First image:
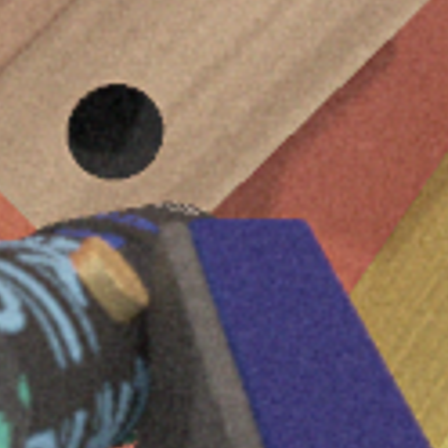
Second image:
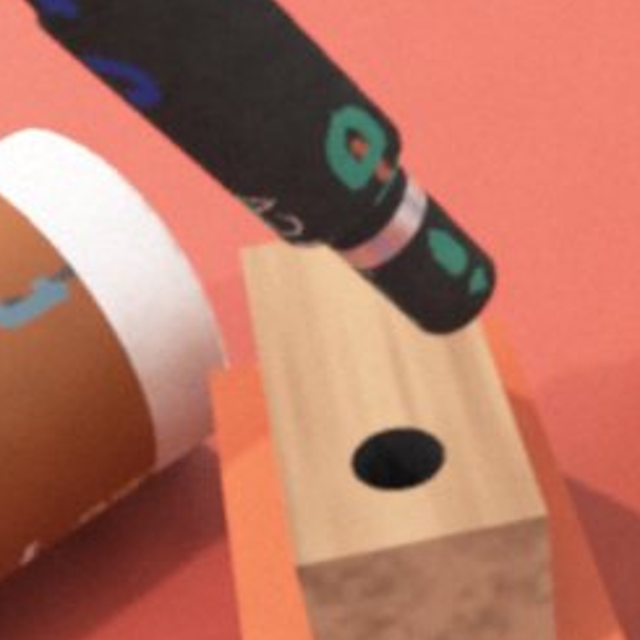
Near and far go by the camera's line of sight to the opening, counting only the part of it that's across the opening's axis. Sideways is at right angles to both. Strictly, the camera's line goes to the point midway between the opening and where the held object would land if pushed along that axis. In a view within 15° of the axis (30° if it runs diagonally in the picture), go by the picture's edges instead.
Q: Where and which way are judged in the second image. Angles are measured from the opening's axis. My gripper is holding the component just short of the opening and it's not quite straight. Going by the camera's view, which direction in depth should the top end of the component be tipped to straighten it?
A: Away from the camera

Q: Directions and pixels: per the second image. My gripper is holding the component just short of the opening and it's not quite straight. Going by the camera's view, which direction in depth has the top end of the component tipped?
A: Toward the camera

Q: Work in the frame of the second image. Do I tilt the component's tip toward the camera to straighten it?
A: Yes.

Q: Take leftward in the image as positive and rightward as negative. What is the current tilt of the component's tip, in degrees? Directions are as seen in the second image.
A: -31°

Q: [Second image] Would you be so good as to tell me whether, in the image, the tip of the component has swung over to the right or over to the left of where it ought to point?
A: It has swung 31° over to the right.

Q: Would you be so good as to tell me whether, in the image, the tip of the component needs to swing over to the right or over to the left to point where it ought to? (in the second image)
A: It needs to swing 31° over to the left.

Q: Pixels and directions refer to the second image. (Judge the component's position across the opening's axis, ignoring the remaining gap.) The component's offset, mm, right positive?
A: 8.8 mm

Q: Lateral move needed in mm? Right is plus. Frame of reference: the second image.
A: -8.8 mm

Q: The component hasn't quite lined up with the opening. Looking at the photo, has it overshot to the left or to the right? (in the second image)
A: It has overshot to the right.
